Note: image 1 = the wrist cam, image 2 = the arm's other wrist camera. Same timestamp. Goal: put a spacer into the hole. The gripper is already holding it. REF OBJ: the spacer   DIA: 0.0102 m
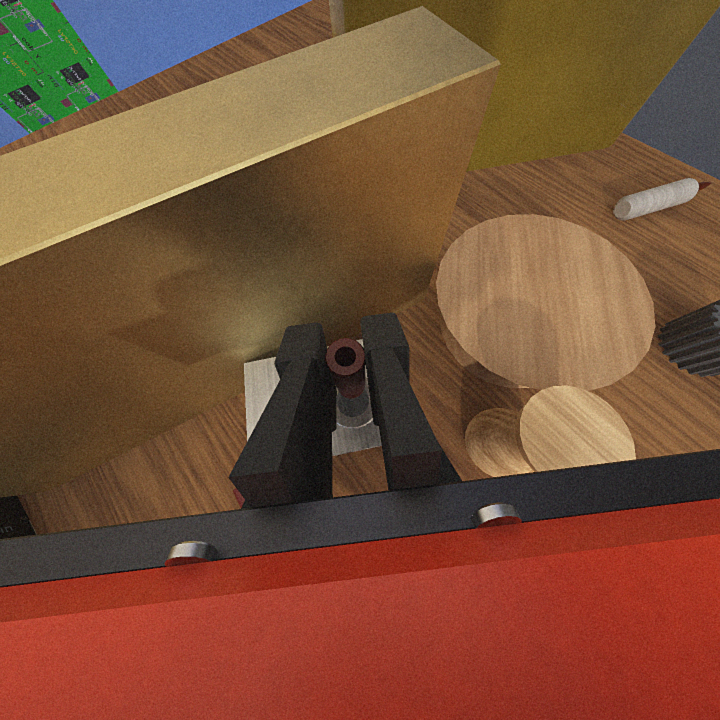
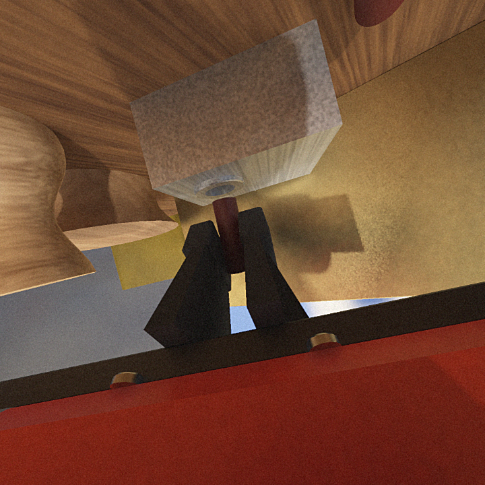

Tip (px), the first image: (351, 384)
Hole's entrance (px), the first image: (352, 400)
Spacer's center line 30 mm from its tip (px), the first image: (345, 357)
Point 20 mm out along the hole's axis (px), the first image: (346, 387)
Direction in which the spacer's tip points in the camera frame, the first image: [0.01, 0.33, 0.94]
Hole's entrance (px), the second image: (220, 190)
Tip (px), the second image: (224, 200)
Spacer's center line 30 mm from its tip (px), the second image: (239, 269)
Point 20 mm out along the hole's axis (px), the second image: (233, 240)
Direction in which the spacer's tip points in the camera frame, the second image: [-0.21, -0.98, 0.00]
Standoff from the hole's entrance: 3.0 mm
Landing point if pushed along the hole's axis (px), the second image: (222, 194)
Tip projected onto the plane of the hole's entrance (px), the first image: (351, 386)
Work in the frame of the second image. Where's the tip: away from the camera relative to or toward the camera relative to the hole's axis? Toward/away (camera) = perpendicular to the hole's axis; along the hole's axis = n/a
Away
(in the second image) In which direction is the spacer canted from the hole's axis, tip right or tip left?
Right
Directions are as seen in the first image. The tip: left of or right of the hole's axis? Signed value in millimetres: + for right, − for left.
-0.3
